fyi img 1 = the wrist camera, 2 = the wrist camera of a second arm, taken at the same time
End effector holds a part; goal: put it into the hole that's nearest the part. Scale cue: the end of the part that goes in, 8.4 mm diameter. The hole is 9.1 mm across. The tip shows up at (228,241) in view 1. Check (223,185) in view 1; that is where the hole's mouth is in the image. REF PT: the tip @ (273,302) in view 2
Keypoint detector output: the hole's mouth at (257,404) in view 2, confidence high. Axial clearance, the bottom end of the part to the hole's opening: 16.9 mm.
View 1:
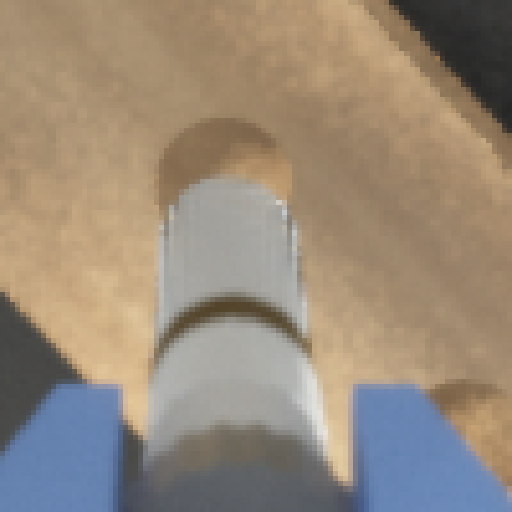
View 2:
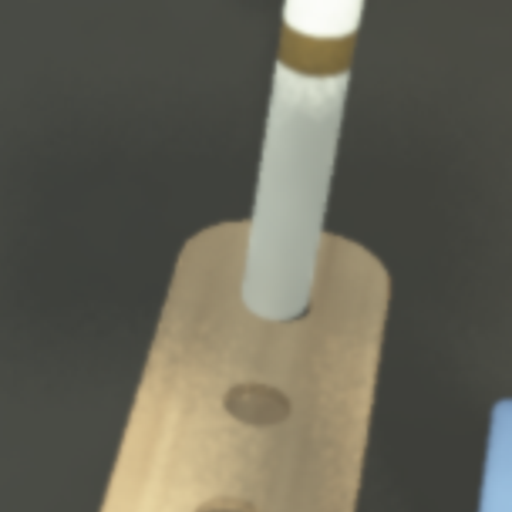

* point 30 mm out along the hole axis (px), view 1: (226,281)
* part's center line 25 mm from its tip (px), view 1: (231,333)
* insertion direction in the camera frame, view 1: [0.00, -0.25, 0.97]
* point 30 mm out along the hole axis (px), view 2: (288,214)
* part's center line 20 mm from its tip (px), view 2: (296,167)
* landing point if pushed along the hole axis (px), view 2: (256,405)
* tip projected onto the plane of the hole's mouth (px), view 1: (226,190)
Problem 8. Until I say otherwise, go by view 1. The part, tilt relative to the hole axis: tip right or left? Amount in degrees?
0.0 degrees
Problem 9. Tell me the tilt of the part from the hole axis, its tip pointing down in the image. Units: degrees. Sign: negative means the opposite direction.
0.0
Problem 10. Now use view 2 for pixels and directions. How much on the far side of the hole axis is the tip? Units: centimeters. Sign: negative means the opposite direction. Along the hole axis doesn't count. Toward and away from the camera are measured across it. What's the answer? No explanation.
0.0
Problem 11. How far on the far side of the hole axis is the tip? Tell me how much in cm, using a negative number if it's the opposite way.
0.0
